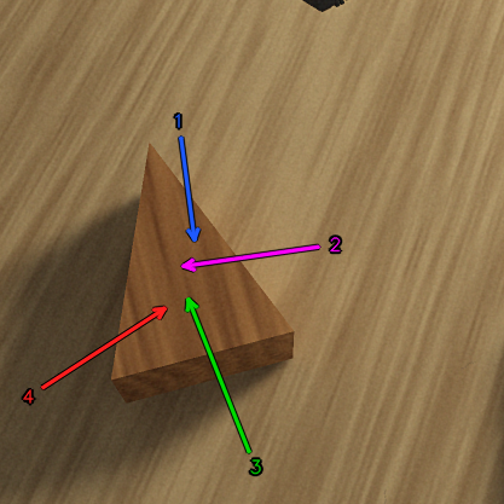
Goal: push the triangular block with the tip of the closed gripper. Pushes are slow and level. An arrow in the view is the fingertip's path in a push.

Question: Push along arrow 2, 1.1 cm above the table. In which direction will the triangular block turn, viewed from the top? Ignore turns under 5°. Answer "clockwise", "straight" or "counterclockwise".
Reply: counterclockwise
